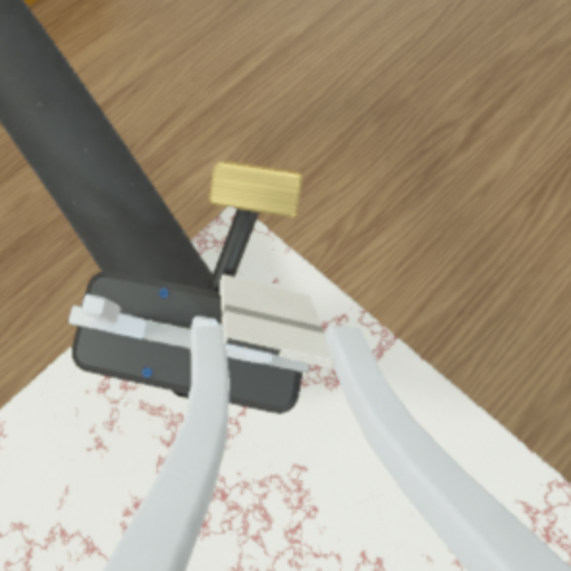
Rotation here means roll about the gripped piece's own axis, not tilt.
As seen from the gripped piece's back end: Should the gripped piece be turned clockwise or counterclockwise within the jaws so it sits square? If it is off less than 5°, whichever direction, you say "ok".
counterclockwise
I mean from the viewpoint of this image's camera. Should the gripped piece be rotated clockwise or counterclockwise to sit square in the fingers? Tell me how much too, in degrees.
counterclockwise, 13°
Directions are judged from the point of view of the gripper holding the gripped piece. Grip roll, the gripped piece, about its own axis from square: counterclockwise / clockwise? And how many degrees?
clockwise, 13°
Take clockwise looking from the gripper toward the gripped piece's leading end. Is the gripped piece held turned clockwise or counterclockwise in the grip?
clockwise
